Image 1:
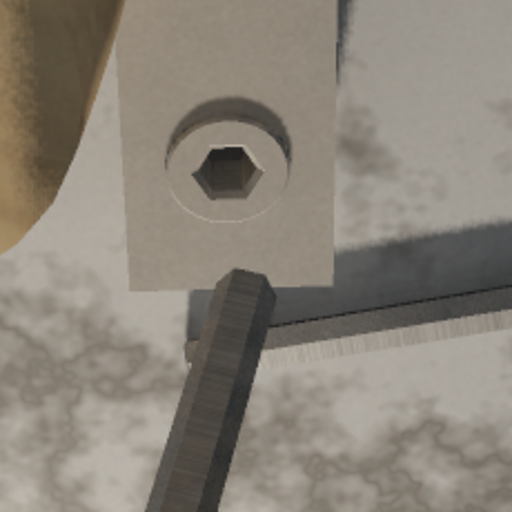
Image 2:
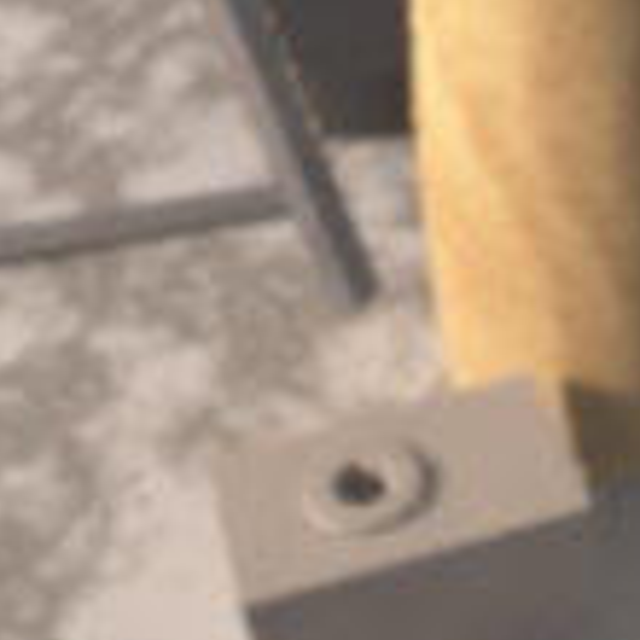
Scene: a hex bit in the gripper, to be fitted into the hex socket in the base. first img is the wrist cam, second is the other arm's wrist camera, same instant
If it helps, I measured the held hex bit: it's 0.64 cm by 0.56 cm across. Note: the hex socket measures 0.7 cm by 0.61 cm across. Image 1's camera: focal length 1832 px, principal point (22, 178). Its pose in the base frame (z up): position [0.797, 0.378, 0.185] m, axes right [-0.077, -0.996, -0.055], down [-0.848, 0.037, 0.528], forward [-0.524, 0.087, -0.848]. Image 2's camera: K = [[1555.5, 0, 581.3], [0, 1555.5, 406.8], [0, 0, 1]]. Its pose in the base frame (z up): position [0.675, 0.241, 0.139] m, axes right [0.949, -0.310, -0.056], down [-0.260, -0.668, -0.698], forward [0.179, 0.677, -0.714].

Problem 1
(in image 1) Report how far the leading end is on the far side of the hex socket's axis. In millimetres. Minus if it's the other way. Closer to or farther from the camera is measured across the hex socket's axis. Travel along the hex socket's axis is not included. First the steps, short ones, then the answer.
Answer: Image 1: leading end at (247, 287), hex socket at (227, 172)
Image 2: leading end at (359, 299), hex socket at (363, 482)
Let g be the gap along the axis, d the offset away from image 1's camera, and s the offset to the right in image 1
s ≈ 1.1 mm
In image 1 it looks 12.1 mm out along the axis: 0.53 g + 0.85 d = 12.1
In image 2 it looks 19.5 mm out along the axis: 0.68 g - 0.07 d - 0.73 s = 19.5
Solving: g = 29.4 mm, d = -4.1 mm
Answer: -4.1
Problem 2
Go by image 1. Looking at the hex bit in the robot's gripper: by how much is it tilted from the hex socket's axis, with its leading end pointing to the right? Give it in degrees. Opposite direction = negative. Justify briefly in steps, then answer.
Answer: Leading end at (247, 287)
20 mm back along its center line: (205, 429)
If it were straight, that would be at (257, 409)
The difference has a component of 54.3 px to the left
At about 10.52 px/mm, that's 54.3 / 10.52 = 5.2 mm
Its back end leans asin(5.2 / 20) = 15° that way, so its leading end points to the right
Answer: 15
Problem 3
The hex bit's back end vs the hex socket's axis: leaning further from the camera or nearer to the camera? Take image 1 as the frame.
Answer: Further
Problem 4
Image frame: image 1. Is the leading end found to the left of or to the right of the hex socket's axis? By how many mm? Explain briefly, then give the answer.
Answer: Leading end at (247, 287), hex socket at (227, 172)
Gap along the axis ≈ 29.3 mm
Pushed straight in, it lands at (235, 142)
Its miss has a component of 9.6 px to the right
Scale that way ≈ 8.52 px/mm
Offset = 9.6 / 8.52 = 1.1 mm
Answer: Right, 1.1 mm
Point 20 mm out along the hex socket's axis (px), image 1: (235, 268)
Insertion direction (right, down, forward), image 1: [0.05, -0.53, 0.85]
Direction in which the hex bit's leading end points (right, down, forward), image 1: [0.29, -0.64, 0.71]
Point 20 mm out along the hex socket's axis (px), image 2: (335, 365)
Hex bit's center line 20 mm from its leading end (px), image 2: (289, 136)
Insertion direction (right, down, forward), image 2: [0.06, 0.70, 0.71]
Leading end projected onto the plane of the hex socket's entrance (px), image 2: (397, 478)
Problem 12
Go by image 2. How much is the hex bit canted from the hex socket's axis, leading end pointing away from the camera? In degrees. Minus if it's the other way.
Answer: -14
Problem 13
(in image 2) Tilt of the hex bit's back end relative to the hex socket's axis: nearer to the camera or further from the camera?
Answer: Further
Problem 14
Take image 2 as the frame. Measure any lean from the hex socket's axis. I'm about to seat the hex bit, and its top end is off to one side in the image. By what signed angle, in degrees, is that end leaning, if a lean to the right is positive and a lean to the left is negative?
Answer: -10°
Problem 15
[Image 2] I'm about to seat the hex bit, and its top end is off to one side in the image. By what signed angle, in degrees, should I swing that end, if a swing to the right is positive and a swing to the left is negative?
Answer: 10°
